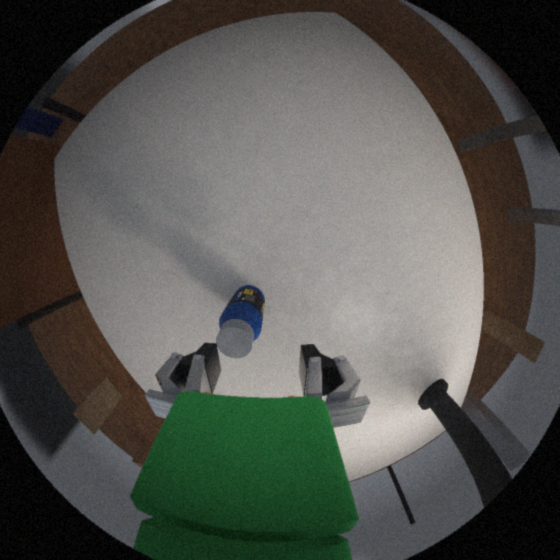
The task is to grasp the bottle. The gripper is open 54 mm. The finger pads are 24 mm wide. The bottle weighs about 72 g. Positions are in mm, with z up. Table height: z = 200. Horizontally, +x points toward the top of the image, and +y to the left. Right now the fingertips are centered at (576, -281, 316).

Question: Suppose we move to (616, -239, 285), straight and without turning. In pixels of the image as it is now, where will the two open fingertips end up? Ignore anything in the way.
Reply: (176, 288) and (240, 289)

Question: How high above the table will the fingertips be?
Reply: 85 mm

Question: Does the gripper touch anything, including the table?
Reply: No

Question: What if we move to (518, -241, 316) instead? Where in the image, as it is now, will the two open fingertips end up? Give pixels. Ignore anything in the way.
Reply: (187, 404) and (247, 411)

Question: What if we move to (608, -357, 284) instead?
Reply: (324, 298) and (383, 296)

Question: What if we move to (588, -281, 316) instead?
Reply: (216, 343) and (300, 344)

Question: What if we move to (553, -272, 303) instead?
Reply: (216, 371) and (284, 373)
